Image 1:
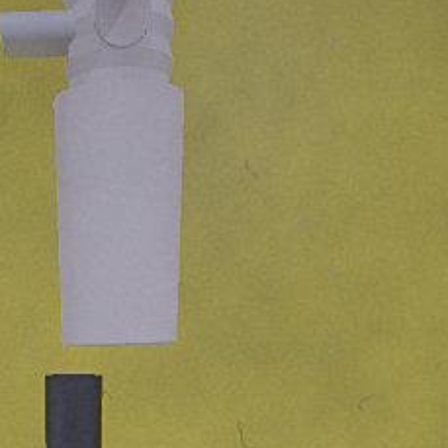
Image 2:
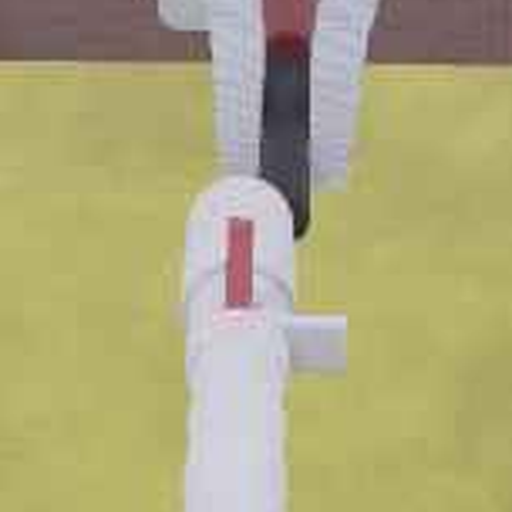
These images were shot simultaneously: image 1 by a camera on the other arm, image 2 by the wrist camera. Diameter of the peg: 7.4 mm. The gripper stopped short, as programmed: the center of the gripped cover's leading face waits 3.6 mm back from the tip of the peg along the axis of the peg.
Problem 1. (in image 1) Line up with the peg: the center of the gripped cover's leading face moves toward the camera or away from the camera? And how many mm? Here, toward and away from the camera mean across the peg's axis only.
0.4 mm away
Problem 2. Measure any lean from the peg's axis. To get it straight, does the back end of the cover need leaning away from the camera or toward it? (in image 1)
Away from the camera
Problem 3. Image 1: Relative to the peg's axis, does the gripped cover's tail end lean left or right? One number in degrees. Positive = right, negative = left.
-1
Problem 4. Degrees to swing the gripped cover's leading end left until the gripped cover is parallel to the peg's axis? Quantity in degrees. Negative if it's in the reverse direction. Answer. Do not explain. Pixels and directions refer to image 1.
1
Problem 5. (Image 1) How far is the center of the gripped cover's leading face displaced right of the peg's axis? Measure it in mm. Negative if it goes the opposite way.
5.7
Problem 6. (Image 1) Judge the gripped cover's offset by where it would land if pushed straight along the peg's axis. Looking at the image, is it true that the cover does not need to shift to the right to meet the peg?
Yes
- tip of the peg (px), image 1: [73, 374]
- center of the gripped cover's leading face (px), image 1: [118, 344]
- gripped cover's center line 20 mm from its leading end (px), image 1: [118, 153]
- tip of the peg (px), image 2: [282, 220]
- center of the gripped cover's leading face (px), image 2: [240, 228]
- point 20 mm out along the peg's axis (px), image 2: [280, 296]
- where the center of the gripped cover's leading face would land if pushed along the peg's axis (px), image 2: [241, 215]
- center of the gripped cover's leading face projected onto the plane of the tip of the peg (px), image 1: [118, 374]
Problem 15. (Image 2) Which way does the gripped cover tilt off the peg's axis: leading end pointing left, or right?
left
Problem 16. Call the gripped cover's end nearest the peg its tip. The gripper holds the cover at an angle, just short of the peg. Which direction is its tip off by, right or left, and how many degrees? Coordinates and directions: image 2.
Left, 2 degrees
